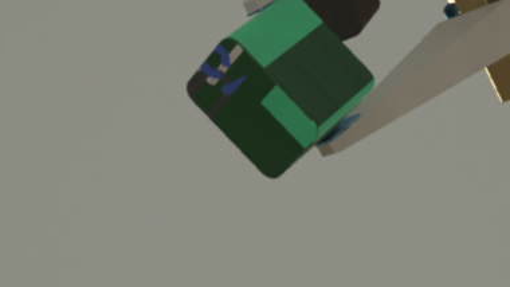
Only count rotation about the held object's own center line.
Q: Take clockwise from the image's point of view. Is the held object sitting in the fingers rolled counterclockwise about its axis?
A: yes
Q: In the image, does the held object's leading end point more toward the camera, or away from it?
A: toward
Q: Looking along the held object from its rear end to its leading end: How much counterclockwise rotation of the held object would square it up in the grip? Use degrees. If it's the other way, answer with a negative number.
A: +22
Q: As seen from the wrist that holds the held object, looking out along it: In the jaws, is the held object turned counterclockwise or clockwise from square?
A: clockwise
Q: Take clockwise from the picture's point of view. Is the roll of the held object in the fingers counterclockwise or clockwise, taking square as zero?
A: counterclockwise
